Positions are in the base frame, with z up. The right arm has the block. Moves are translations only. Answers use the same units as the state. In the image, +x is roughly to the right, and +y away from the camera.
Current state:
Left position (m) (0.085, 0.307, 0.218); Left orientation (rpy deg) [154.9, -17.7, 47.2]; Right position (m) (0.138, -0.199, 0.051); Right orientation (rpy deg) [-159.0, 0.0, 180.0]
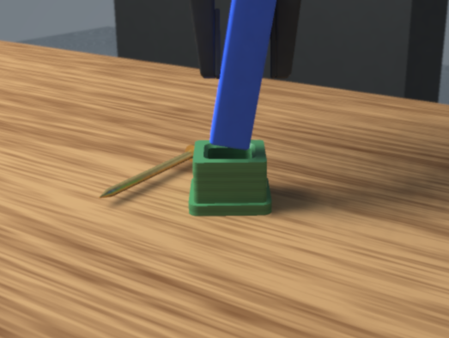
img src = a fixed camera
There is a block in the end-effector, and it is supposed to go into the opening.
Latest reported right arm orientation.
[-159.0, 0.0, 180.0]
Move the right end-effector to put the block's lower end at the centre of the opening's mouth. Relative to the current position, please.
(0.000, 0.004, -0.005)
